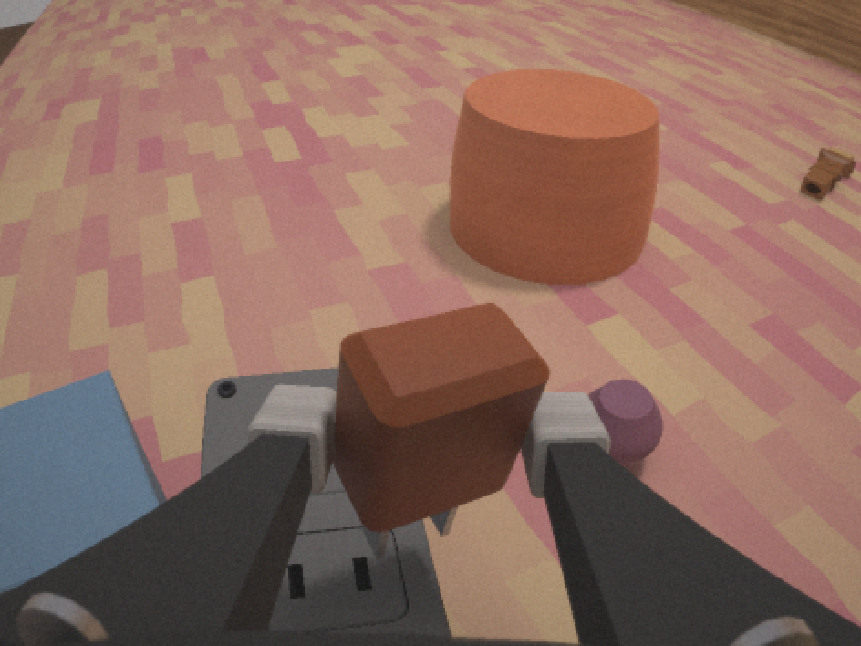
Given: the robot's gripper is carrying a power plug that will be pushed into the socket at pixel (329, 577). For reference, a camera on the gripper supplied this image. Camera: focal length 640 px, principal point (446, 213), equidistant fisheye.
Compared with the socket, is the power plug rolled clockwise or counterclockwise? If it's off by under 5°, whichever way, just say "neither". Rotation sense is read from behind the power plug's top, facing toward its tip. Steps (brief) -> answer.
Across its tip, its midline runs from (369, 545) to (440, 521)
Matched to the socket, that would run from (366, 536) to (443, 530)
So it's rolled about 15° counterclockwise
=> counterclockwise

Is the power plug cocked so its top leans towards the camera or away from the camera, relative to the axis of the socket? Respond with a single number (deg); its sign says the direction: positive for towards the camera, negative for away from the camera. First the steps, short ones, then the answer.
Tip at (405, 533)
30 mm back along its center line: (428, 437)
If it were straight, that would be at (401, 429)
The difference has a component of 10.2 px towards the camera
At about 5.26 px/mm, that's 10.2 / 5.26 = 1.9 mm
Its top leans asin(1.9 / 30) = 4° that way, so its tip points away from the camera
=> 4

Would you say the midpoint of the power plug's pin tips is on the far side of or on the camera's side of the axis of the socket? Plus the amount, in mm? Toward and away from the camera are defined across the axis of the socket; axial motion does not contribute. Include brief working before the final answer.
Tip at (405, 533), socket at (329, 577)
Gap along the axis ≈ 11.6 mm
Pushed straight in, it lands at (406, 563)
Its miss has a component of 5.6 px away from the camera
Scale that way ≈ 4.42 px/mm
Offset = 5.6 / 4.42 = 1.3 mm
=> far side, 1.3 mm

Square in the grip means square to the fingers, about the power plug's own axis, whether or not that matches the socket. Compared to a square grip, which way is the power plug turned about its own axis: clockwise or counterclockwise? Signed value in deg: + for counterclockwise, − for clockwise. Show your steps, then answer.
Across its tip, its midline runs from (369, 545) to (440, 521)
Square in the fingers, that would run from (366, 529) to (444, 537)
So it's rolled about 28° counterclockwise
=> 28

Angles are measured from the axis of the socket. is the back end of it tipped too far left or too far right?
right

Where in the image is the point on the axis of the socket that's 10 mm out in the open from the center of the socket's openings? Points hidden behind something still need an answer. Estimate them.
(322, 553)
